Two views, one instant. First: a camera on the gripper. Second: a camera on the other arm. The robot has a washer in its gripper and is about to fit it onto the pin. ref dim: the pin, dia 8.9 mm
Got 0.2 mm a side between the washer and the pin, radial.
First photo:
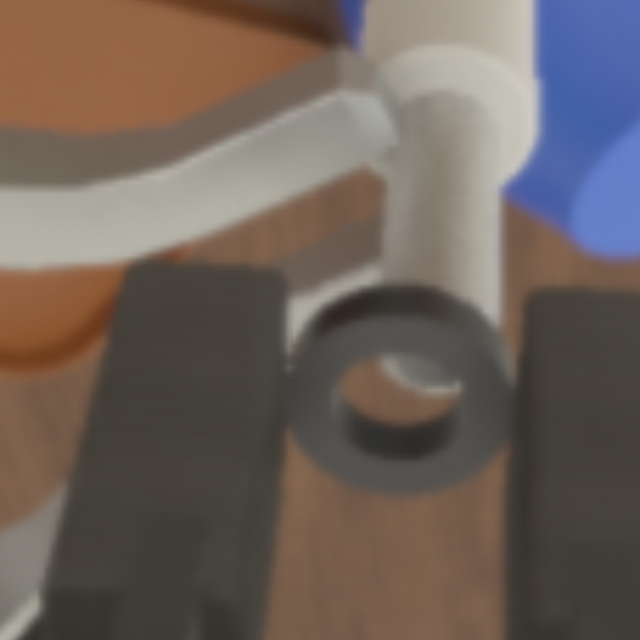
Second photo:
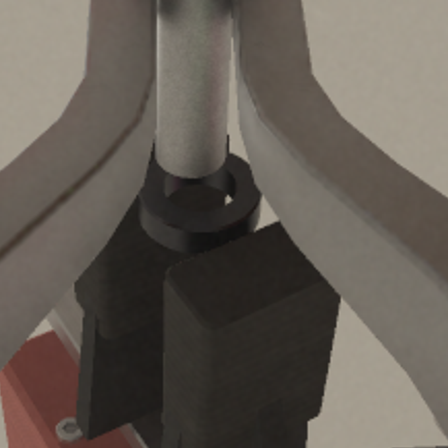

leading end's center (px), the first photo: (401,371)
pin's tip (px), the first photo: (435,355)
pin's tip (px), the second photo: (190,162)
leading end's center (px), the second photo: (200,185)
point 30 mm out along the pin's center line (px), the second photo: (185,315)
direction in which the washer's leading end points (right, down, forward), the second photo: [-0.04, -0.80, -0.60]
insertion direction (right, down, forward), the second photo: [-0.04, -0.80, -0.60]
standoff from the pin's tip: 2.2 mm
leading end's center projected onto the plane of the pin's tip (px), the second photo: (200,173)
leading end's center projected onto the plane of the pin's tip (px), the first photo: (402,353)
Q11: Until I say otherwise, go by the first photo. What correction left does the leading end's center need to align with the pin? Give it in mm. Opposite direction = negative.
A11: -2.4
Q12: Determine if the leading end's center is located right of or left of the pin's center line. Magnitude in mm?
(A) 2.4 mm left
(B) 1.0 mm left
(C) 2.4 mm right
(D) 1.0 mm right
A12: A
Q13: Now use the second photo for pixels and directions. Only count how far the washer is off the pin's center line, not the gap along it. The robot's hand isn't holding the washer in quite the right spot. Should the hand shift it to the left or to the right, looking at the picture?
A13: It should shift it to the left.
